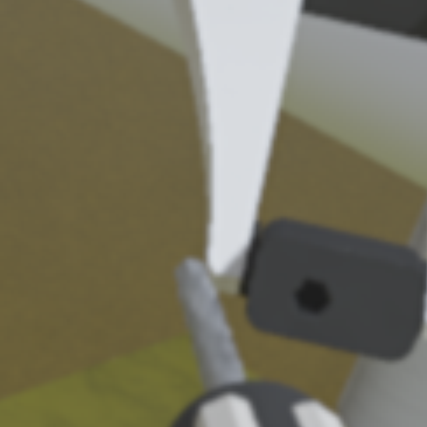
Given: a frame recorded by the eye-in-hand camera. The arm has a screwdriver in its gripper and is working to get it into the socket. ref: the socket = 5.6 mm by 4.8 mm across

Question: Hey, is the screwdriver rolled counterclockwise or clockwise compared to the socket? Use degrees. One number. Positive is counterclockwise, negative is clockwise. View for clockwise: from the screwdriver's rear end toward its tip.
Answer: -1
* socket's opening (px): x=311, y=299
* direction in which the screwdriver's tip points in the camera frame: [-0.08, -0.40, 0.91]
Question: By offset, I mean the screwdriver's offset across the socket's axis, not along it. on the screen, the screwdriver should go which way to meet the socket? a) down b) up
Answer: a
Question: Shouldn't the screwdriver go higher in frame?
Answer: No
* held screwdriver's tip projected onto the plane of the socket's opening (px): x=195, y=259
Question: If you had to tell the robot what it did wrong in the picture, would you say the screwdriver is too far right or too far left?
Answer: I'd say it's too far left.
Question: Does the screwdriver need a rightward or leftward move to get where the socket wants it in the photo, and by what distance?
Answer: Rightward, 16.8 mm
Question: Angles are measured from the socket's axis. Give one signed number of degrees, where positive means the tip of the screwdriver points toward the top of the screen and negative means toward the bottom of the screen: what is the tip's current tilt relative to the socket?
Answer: 2
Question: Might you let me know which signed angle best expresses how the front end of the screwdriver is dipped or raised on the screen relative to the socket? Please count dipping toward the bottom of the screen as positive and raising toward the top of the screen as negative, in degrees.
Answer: -2°
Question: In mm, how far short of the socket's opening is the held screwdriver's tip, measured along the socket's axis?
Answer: Unclear when looking along the axis: probably 0 to 25 mm. A look from the side would settle it.
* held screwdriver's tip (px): x=191, y=274
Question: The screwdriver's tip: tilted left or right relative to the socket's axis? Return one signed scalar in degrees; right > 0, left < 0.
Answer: -7
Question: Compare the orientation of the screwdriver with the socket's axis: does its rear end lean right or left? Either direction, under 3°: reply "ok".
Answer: right
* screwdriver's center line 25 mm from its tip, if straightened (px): x=178, y=313
